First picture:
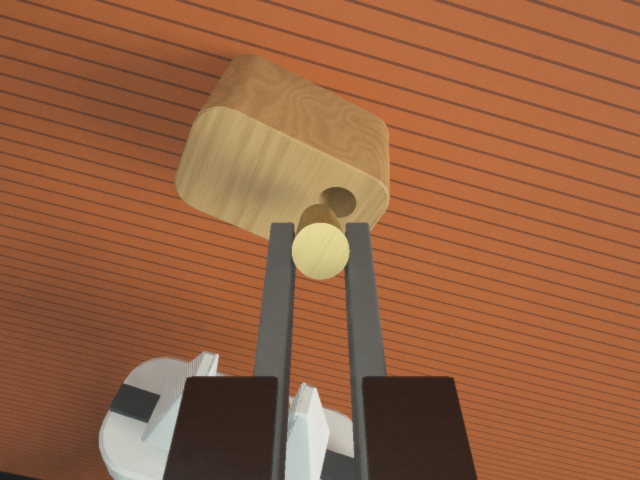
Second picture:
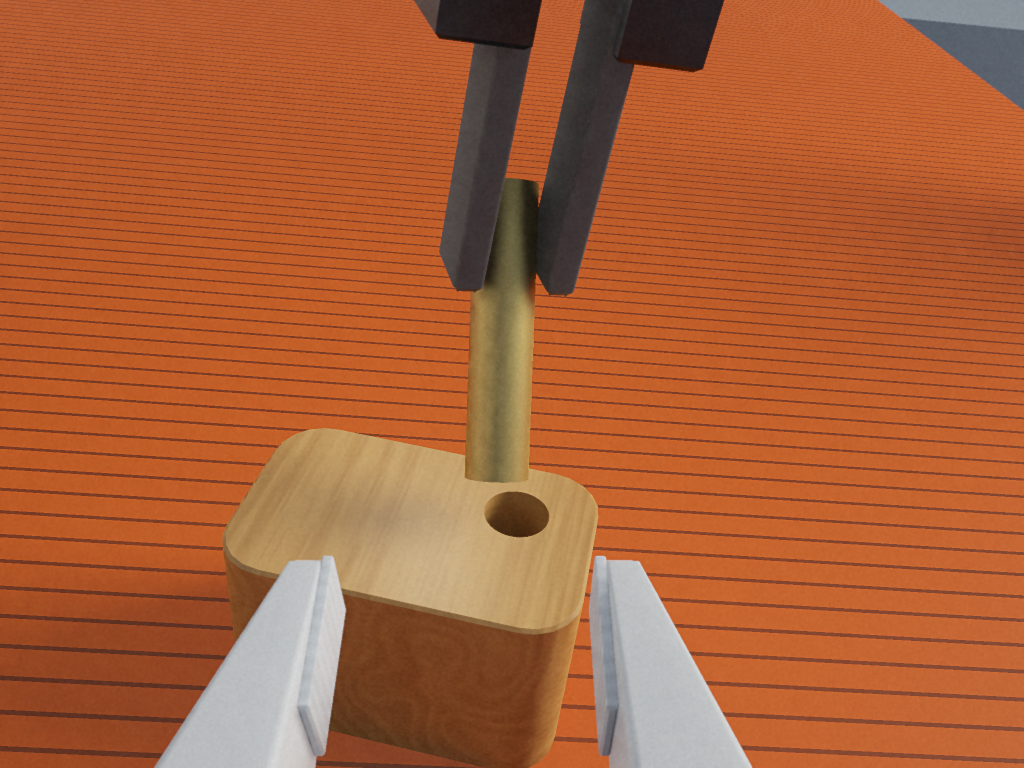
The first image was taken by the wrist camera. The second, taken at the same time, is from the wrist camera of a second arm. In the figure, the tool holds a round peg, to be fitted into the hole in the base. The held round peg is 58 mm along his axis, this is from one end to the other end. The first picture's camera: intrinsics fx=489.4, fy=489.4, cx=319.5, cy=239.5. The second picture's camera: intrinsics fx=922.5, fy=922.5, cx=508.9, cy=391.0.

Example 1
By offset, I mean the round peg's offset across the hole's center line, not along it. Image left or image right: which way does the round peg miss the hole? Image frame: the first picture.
Image left
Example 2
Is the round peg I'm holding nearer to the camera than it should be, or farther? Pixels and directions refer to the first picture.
It's farther than it should be.
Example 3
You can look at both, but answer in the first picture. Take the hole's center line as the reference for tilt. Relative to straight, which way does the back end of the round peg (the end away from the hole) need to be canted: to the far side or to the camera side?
Far side
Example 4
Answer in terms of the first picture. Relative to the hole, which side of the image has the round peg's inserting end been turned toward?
Left
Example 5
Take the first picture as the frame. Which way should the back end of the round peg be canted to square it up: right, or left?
It should be canted left.
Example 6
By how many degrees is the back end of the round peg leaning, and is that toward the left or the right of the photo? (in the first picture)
2.3°, toward the right.
